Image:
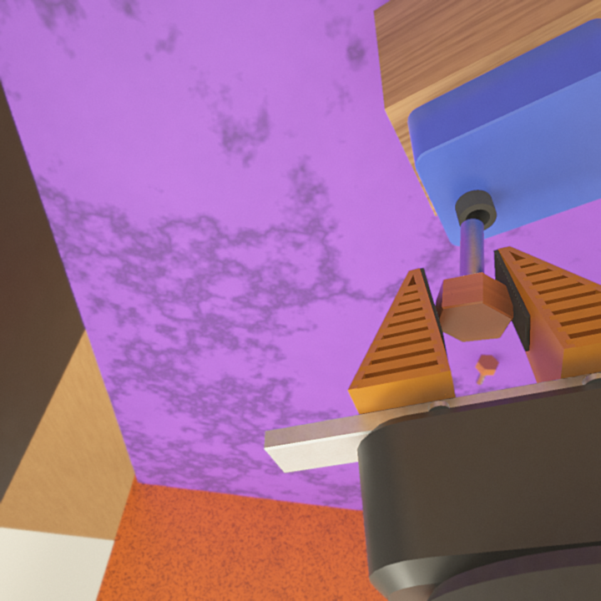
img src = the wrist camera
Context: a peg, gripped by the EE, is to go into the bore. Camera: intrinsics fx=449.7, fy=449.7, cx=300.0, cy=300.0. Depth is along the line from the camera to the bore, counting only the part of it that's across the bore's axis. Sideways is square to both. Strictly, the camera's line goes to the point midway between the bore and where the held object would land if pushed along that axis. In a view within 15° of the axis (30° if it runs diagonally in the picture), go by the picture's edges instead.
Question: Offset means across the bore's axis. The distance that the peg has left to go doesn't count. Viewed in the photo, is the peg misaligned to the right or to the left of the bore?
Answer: Left
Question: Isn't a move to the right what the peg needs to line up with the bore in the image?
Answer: Yes
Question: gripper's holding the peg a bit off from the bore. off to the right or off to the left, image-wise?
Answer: to the left
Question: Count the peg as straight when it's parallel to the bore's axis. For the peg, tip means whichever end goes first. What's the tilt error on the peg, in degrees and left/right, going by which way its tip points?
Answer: 10° right
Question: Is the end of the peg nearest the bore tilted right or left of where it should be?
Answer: right
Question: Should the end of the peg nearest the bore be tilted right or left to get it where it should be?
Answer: left
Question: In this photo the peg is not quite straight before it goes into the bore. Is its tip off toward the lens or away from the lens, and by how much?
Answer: Toward the lens, 2°
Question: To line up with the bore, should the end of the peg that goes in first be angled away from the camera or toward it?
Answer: away
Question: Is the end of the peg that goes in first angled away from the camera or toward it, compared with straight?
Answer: toward
